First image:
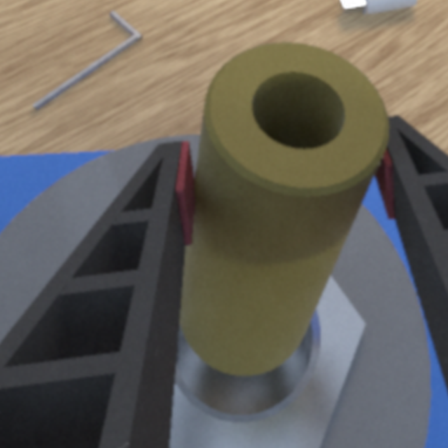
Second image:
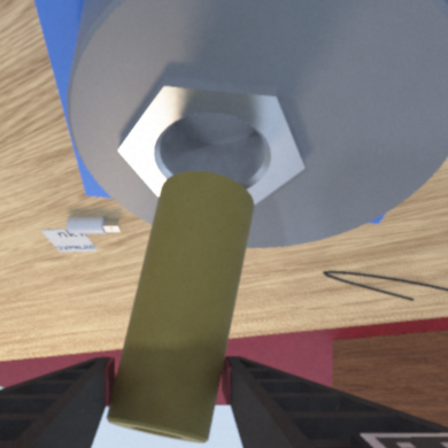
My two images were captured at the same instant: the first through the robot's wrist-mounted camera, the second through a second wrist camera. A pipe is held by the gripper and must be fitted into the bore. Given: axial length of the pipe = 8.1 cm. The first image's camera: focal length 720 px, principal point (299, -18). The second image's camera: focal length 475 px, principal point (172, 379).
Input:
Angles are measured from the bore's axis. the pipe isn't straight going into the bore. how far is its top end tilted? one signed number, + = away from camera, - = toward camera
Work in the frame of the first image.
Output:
+4°
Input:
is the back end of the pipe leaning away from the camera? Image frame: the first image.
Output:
yes
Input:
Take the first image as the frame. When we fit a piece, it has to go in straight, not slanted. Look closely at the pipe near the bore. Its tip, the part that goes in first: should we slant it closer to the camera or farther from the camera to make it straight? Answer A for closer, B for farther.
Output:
B
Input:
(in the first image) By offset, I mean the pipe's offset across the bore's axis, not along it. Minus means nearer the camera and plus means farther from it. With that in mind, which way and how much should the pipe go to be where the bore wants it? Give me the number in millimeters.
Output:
-2.3 mm
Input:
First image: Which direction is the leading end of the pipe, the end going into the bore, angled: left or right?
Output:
left
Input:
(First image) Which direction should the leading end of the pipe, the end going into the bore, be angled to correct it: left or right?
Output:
right
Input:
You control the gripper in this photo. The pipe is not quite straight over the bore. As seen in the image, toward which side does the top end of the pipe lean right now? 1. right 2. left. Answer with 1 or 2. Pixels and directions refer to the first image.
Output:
1
